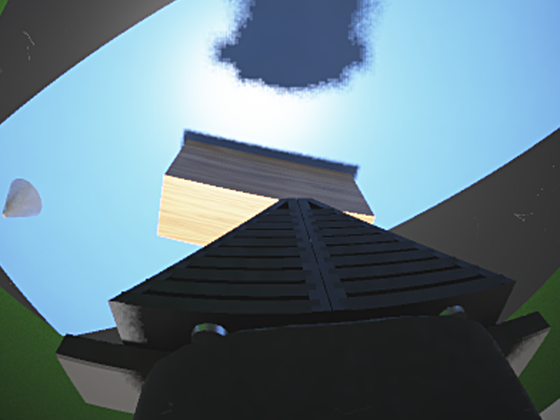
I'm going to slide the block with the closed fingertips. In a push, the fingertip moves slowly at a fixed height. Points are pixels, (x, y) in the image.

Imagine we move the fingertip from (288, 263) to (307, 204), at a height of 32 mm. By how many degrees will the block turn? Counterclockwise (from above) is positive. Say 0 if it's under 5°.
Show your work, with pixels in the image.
In the image, it goes mostly up.
The center of mass is at (264, 203).
The push's line passes right of the center of mass.
Pushing up, right of the center of mass, turns it counterclockwise.
Answer: 30
